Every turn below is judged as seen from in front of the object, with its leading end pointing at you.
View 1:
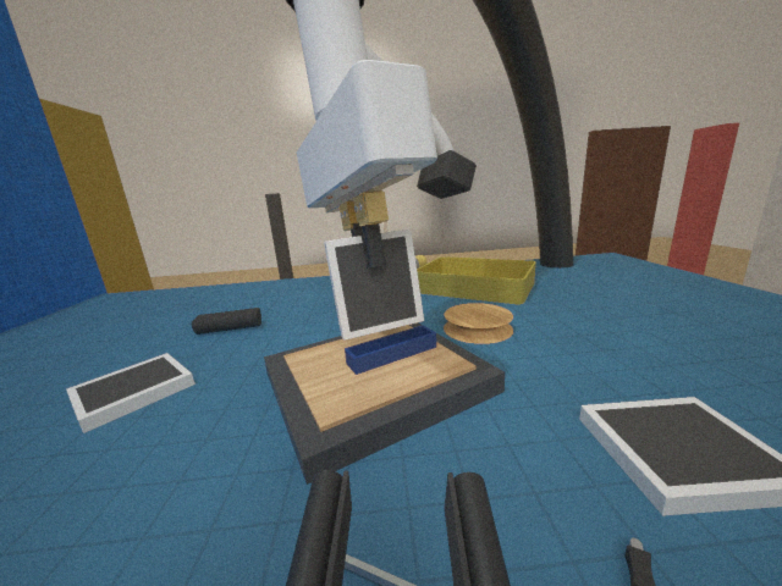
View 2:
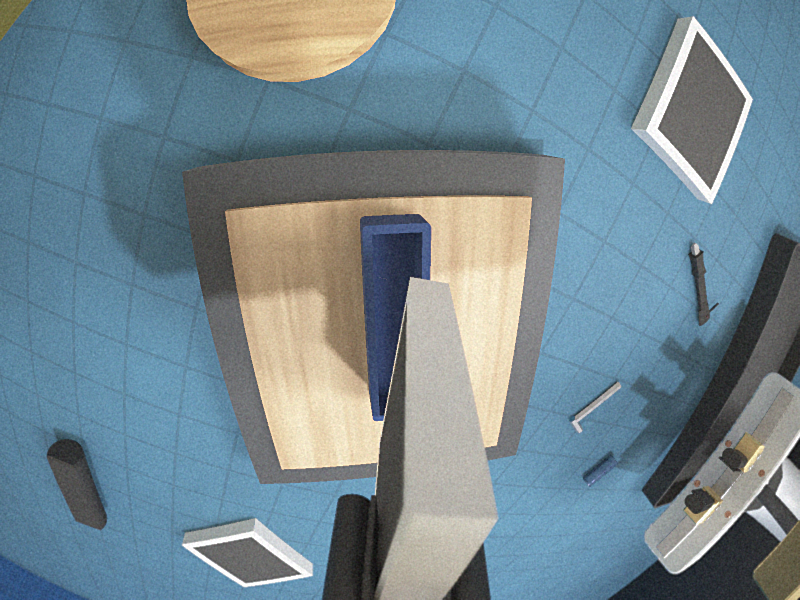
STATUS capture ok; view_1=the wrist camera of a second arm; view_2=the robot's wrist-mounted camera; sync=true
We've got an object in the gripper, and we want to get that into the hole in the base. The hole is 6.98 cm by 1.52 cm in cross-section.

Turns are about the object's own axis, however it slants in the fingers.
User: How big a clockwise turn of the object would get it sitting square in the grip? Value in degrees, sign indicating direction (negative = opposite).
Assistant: +10
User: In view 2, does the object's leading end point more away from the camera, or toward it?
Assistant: away
